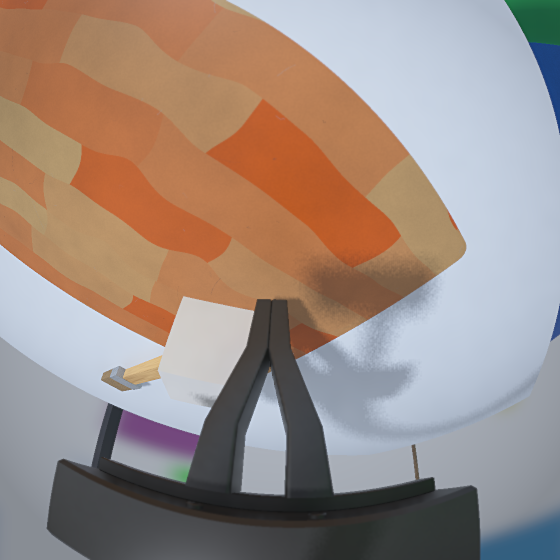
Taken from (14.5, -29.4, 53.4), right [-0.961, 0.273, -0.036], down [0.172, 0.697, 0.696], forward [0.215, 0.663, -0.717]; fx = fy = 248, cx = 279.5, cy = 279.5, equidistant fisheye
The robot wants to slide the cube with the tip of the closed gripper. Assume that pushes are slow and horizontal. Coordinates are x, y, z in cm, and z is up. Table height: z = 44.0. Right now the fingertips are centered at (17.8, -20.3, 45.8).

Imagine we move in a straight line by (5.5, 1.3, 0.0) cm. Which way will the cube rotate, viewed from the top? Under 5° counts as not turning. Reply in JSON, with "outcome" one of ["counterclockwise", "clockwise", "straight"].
{"outcome": "counterclockwise"}
